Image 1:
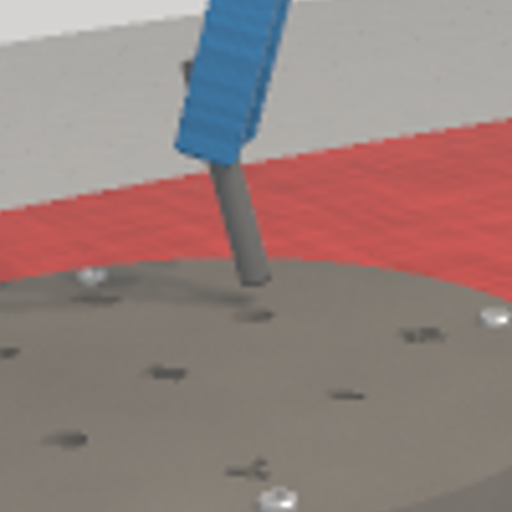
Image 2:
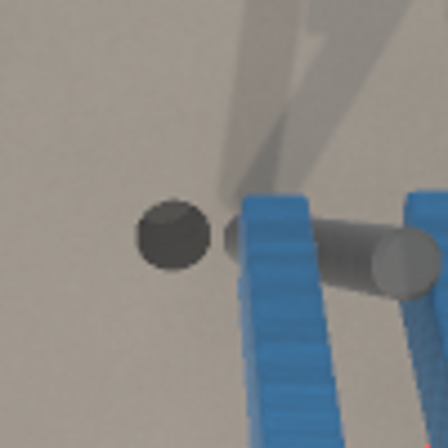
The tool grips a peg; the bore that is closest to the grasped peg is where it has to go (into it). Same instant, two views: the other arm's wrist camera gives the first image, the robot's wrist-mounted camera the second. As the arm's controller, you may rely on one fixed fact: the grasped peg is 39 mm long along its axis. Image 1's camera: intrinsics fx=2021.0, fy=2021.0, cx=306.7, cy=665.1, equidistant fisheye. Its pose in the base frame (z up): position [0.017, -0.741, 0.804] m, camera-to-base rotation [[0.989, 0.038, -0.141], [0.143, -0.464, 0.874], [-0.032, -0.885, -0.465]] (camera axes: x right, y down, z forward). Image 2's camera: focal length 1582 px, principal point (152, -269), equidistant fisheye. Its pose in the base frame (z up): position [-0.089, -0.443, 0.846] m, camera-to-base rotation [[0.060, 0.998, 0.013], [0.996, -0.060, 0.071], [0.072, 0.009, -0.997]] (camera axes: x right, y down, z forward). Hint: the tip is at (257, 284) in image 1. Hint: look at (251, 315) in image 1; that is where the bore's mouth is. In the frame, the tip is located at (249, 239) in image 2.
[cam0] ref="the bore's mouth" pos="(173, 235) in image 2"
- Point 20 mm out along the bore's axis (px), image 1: (246, 196)
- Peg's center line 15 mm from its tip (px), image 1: (233, 196)
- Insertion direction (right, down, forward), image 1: [0.03, 0.88, 0.46]
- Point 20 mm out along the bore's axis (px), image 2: (194, 312)
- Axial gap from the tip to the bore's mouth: 3.2 mm
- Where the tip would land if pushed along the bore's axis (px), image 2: (244, 228)
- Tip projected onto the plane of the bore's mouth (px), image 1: (258, 303)

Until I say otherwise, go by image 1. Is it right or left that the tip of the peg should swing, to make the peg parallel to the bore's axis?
Left

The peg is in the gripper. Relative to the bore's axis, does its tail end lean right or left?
Left

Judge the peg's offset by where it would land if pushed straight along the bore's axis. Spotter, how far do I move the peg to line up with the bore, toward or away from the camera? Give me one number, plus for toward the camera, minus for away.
+6.7 mm

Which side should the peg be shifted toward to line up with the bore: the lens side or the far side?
the lens side

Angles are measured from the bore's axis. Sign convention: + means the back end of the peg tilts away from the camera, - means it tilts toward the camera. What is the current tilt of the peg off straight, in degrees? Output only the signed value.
+13
